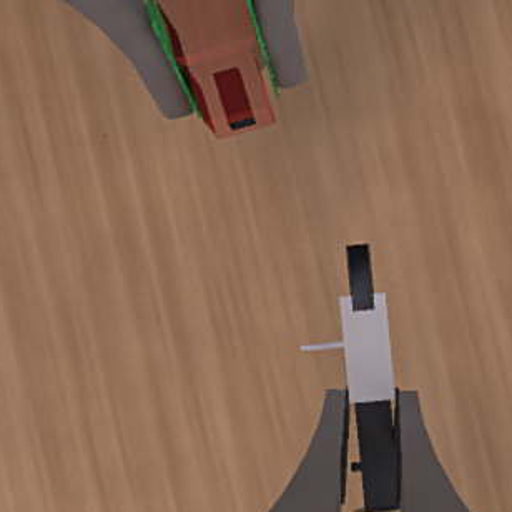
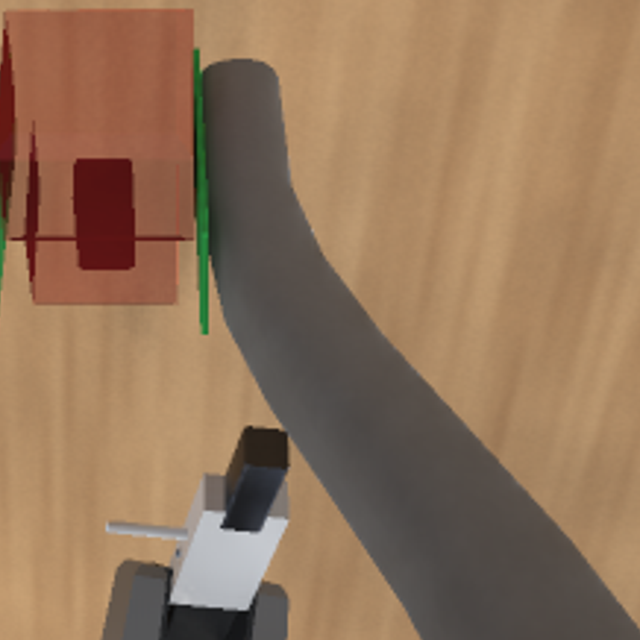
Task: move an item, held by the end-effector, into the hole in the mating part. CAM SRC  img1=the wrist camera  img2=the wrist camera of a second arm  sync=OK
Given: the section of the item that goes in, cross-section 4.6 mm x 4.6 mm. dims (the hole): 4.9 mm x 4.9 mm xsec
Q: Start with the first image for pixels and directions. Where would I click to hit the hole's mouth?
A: [242, 124]

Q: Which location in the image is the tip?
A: [357, 246]

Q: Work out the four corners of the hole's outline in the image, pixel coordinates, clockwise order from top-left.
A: [227, 124], [252, 117], [256, 124], [232, 131]

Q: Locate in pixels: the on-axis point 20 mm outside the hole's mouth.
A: [273, 225]

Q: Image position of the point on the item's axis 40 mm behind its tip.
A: [377, 451]

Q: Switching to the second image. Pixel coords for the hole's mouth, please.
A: [106, 246]

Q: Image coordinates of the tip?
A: [266, 447]

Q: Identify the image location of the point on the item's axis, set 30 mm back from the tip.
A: [207, 589]

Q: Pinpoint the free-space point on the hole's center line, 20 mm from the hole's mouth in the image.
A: [114, 366]

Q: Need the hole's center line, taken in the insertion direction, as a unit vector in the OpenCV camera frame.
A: [-0.03, -0.68, -0.73]

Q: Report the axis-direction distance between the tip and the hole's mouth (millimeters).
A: 29 mm

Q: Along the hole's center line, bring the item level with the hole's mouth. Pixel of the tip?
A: [275, 283]

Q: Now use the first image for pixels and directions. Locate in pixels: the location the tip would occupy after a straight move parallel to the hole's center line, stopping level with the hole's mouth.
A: [313, 97]

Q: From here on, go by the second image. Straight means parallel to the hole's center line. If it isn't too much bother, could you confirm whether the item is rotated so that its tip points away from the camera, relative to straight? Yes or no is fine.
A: Yes

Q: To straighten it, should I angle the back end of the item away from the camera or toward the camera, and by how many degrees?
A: Away from the camera, 2 degrees

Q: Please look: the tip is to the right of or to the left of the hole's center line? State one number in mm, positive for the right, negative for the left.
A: 15

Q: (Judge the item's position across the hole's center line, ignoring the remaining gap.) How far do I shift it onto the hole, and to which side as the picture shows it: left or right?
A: 15 mm to the left

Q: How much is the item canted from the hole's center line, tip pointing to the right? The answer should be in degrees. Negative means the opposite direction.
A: 11

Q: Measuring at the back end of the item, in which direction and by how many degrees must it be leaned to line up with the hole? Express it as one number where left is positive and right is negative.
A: -11°

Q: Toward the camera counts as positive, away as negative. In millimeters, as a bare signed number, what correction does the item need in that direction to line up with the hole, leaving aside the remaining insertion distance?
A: -4

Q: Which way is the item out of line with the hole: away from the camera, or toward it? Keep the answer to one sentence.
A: It is out of line toward the camera.

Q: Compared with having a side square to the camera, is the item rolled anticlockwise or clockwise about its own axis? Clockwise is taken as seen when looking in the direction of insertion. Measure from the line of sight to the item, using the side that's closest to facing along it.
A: clockwise

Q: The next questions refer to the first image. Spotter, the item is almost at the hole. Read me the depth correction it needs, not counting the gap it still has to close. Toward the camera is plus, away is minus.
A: -4 mm
